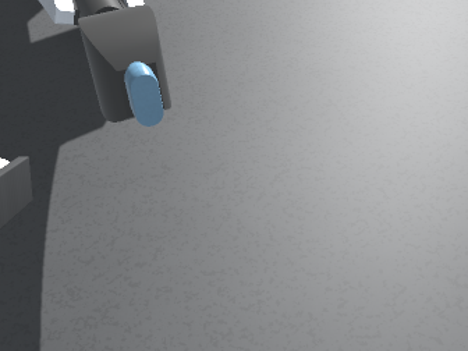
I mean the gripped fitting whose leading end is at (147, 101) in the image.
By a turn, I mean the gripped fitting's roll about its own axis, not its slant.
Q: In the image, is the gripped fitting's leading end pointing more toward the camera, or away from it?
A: Toward

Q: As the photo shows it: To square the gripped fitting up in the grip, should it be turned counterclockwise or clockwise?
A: Clockwise

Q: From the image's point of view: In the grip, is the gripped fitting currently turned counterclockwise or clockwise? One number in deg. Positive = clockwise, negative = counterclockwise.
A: -17.7

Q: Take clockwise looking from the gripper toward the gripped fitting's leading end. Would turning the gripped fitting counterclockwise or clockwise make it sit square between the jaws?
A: Counterclockwise
